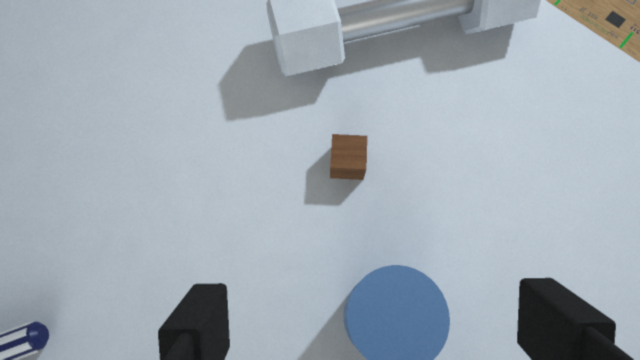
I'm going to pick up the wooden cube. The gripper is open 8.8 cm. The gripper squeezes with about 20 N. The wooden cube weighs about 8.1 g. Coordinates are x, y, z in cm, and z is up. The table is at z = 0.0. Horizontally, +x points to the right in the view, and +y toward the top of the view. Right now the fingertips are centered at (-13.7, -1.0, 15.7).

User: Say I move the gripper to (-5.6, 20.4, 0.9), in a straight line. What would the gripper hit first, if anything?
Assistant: The dumbbell

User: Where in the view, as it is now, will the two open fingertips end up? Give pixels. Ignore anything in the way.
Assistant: (391, 22) and (507, 20)

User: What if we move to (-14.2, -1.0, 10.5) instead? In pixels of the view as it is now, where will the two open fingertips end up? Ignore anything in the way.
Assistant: (243, 316) and (454, 312)

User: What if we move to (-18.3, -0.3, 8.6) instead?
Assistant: (163, 299) and (352, 296)

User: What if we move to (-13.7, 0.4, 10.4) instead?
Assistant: (257, 280) and (461, 277)

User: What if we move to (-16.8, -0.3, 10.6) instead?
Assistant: (182, 297) and (391, 294)

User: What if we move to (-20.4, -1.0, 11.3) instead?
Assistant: (86, 316) and (303, 312)

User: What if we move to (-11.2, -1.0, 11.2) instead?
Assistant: (314, 316) and (533, 312)

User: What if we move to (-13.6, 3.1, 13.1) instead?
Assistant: (251, 204) and (476, 200)
